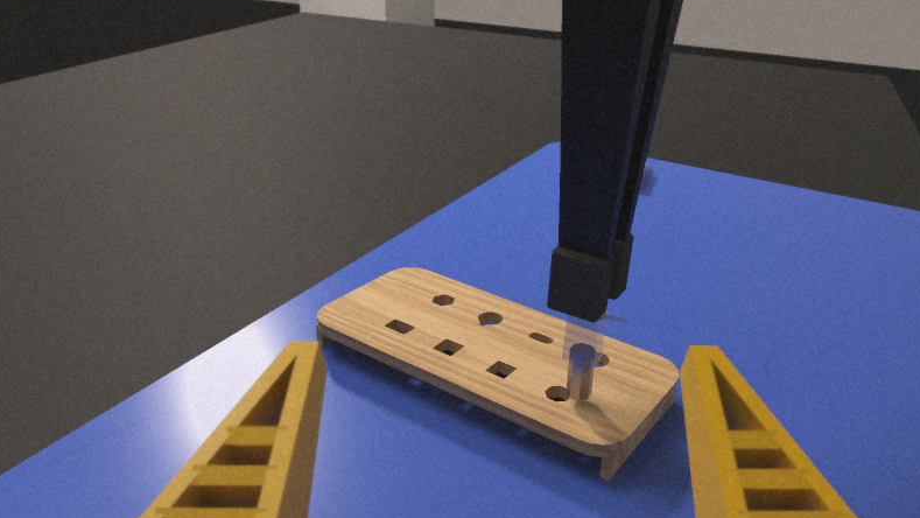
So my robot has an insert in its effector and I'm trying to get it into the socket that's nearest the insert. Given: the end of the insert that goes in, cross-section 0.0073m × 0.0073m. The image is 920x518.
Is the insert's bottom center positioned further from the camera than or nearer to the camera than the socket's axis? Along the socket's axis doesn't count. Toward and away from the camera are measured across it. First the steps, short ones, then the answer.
Bottom at [578, 393], socket at [558, 393]
Gap along the axis ≈ 2.6 mm
Pushed straight in, it lands at [577, 400]
Its miss has a component of 4.6 px nearer to the camera
Scale that way ≈ 1.87 px/mm
Offset = 4.6 / 1.87 = 2.5 mm
=> nearer

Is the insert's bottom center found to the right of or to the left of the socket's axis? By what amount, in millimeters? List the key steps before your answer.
Bottom at [578, 393], socket at [558, 393]
Gap along the axis ≈ 2.6 mm
Pushed straight in, it lands at [577, 400]
Its miss has a component of 20.1 px to the right
Scale that way ≈ 3.17 px/mm
Offset = 20.1 / 3.17 = 6.3 mm
=> 6.3 mm right
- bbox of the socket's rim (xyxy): [545, 385, 571, 401]
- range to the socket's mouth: 25.1 cm
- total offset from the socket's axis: 6.8 mm
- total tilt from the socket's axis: 0°
